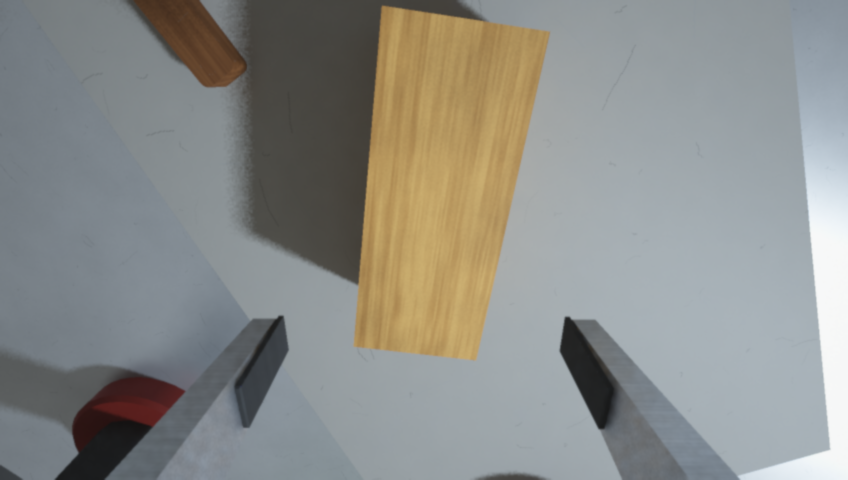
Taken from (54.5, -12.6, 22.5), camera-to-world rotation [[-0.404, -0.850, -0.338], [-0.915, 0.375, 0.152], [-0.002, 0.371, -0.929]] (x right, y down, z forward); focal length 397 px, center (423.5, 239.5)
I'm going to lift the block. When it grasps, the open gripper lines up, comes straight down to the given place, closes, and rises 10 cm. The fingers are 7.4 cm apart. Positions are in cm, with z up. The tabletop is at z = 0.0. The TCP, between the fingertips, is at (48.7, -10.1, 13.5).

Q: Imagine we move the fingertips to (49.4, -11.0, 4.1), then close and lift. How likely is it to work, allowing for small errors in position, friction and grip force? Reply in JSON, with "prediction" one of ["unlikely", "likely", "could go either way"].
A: {"prediction": "likely"}
